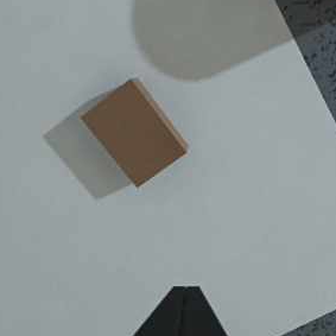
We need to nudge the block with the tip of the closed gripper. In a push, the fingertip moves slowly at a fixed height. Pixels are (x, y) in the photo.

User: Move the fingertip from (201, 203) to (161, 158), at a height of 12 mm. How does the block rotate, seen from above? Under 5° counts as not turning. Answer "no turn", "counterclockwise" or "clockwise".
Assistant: no turn
